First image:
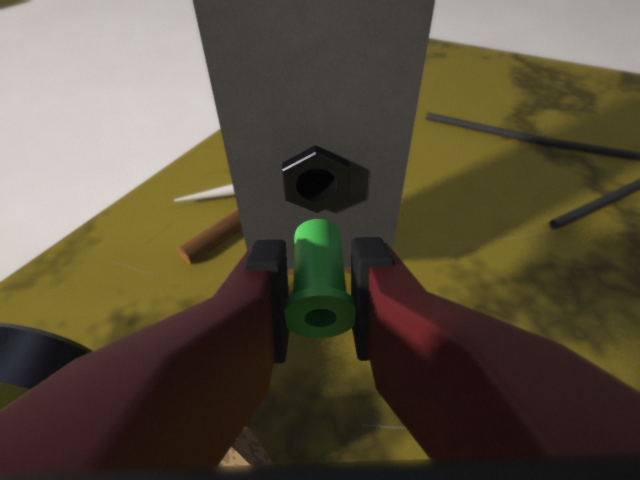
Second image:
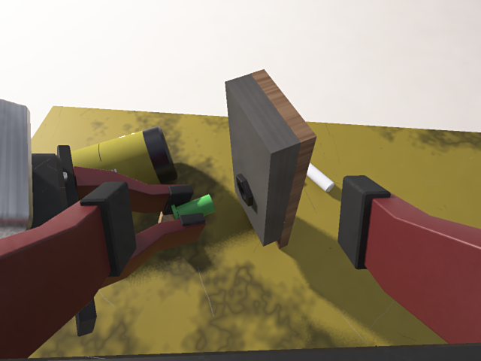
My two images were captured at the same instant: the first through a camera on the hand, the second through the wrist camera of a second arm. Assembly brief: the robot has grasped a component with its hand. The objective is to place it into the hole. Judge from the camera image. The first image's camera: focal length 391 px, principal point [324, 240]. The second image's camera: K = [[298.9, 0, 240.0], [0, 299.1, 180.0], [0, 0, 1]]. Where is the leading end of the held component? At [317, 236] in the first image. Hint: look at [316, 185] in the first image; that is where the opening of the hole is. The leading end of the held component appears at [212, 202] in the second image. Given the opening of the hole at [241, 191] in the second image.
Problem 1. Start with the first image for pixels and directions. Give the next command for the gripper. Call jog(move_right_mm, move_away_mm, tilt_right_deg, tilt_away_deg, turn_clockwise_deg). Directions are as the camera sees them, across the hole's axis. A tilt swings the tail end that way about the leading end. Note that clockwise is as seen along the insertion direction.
jog(0.0, 0.1, 0, 0, 0)
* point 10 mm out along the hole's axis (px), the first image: [317, 209]
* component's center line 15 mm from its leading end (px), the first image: [319, 285]
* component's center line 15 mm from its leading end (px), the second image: [188, 212]
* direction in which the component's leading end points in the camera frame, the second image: [0.91, -0.36, 0.20]
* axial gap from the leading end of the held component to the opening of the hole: 19.9 mm
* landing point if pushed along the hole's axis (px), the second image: [241, 190]
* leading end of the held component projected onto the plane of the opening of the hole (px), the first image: [316, 185]
